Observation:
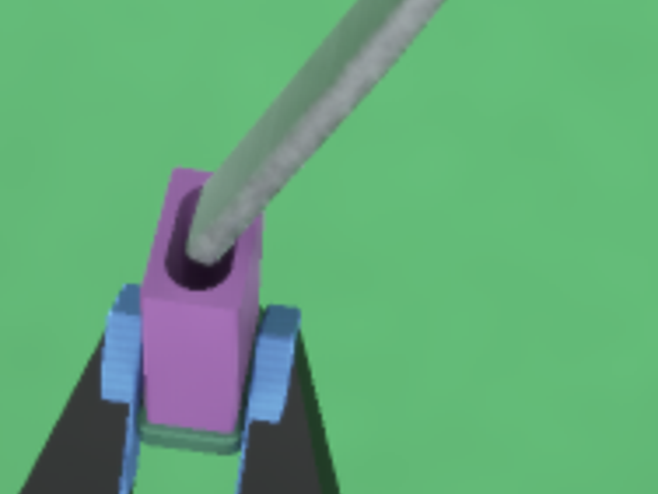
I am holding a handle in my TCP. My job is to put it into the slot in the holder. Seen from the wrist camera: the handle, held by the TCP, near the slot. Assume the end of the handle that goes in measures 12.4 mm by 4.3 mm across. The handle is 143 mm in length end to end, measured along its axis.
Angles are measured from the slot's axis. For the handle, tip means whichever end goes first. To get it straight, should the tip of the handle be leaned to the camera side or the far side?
Lean it 5° to the camera side.
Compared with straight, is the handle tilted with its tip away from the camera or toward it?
It's tilted with its tip away from the camera.
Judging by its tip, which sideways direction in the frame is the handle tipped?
Left
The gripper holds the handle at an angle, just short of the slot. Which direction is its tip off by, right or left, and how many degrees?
Left, 21 degrees
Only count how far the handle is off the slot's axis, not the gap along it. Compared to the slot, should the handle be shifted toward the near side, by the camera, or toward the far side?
Toward the far side, 4.4 mm.
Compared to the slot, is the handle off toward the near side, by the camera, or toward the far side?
Toward the near side, 4.4 mm.
